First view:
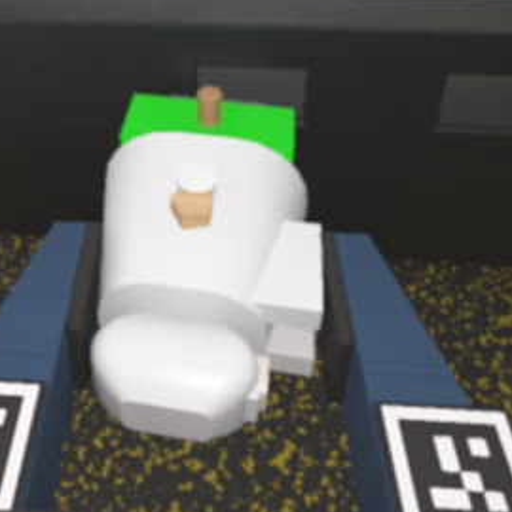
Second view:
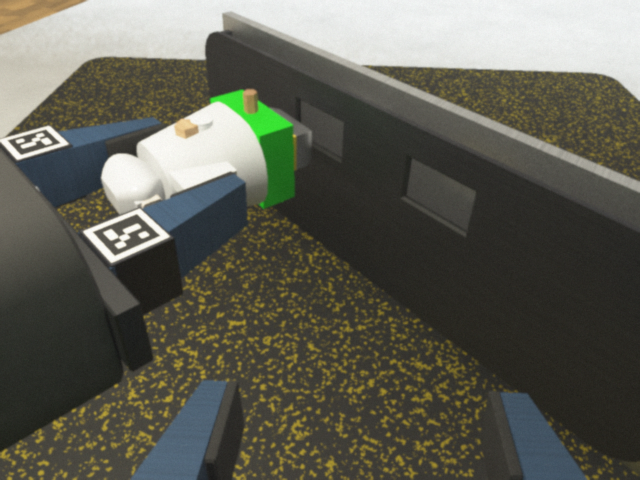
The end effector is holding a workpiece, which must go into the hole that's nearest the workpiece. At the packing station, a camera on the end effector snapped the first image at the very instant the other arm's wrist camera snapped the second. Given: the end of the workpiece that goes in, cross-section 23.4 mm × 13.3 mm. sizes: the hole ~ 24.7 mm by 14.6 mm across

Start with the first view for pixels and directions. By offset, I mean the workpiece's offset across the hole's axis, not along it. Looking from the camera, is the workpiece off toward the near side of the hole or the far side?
Far side
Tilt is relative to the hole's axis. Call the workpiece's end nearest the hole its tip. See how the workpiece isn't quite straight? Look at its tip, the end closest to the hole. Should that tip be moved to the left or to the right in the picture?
Left
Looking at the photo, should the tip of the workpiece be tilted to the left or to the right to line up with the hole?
To the left.
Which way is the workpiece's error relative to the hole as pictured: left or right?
Left
